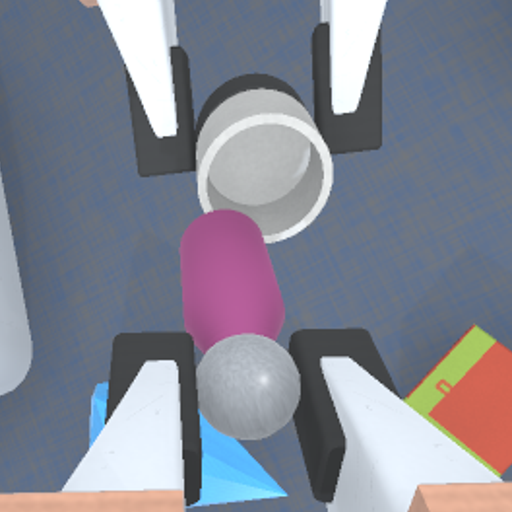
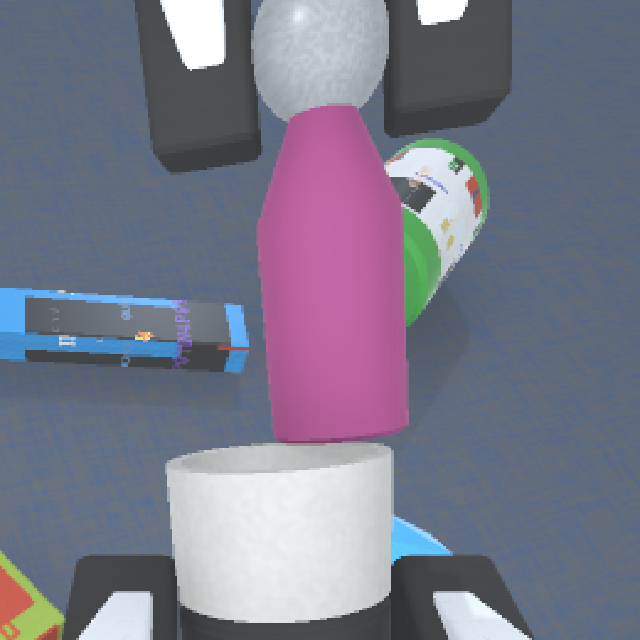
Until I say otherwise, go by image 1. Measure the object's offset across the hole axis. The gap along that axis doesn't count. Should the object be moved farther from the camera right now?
No
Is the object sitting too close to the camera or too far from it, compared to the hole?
Too far
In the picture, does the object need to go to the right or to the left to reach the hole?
It needs to go to the right.
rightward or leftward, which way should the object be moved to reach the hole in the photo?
rightward
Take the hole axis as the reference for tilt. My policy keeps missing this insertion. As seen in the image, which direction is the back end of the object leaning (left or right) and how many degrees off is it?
Right, 2 degrees
